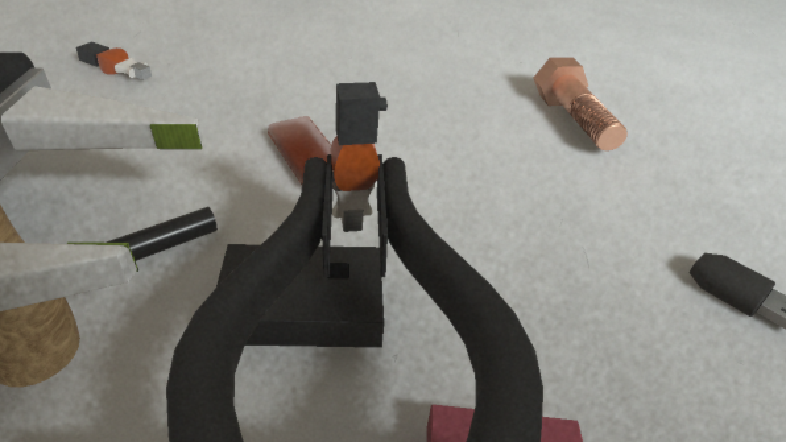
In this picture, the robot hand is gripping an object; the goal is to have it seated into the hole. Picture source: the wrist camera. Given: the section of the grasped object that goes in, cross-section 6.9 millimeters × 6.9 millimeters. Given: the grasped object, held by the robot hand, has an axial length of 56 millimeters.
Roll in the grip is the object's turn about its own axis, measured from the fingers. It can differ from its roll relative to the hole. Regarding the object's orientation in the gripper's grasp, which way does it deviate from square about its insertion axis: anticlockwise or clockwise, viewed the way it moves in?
Anticlockwise

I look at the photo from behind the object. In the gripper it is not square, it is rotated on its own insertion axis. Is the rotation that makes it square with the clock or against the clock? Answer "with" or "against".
with

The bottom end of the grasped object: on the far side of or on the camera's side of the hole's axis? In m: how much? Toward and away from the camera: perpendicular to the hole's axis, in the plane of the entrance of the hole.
0.011 m to the far side

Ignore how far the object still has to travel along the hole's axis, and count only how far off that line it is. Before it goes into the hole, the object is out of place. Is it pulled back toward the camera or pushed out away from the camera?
Pushed out

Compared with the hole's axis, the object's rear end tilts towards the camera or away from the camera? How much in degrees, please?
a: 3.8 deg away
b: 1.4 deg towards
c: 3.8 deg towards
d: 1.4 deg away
c

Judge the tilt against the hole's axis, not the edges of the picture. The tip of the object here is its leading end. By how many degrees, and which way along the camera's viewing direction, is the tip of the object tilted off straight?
3.8° away from the camera
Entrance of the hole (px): (338, 270)
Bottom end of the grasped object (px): (351, 224)
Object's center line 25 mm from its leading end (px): (354, 171)
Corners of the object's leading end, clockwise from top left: (340, 218), (359, 217), (362, 231), (343, 232)
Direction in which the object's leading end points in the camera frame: [-0.04, 0.77, 0.63]
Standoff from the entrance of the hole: 0.012 m
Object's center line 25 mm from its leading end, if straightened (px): (353, 168)
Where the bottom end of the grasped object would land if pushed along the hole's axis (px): (350, 248)
